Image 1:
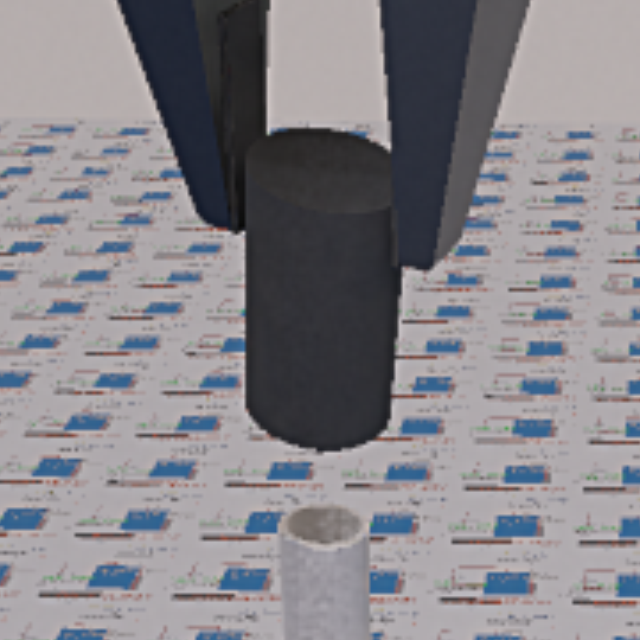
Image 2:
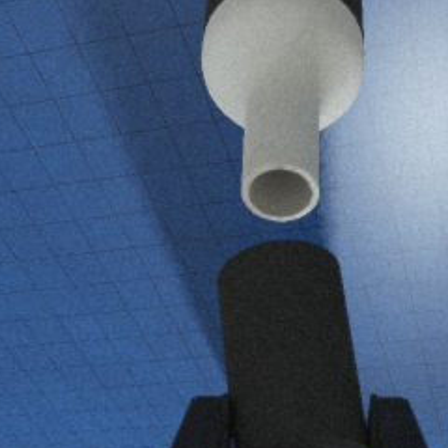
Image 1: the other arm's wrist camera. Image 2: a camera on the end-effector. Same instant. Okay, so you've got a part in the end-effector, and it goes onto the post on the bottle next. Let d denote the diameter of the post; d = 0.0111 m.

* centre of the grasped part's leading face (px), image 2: (278, 276)
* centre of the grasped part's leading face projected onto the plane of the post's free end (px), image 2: (280, 195)
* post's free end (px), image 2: (280, 193)
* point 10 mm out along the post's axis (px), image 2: (279, 247)
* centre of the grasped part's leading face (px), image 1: (318, 408)
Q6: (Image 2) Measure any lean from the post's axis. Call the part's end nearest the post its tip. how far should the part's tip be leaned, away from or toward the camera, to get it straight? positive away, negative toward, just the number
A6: +6.6°
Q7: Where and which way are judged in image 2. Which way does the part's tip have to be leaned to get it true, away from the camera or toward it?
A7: Away
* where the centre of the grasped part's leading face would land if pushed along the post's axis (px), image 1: (322, 525)
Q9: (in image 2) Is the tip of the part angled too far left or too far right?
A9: Too far left
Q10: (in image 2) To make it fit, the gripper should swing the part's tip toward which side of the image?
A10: Right
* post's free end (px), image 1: (323, 524)
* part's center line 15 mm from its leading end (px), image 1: (323, 286)
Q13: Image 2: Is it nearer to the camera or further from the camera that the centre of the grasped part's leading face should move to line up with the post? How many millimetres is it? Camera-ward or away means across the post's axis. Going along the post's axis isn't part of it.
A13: 0.4 mm nearer
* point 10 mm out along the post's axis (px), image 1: (321, 446)
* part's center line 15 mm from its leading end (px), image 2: (291, 374)
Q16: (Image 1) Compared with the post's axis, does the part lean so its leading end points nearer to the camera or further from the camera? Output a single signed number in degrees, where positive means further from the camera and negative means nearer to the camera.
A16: 9.2
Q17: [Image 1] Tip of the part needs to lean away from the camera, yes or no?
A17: No
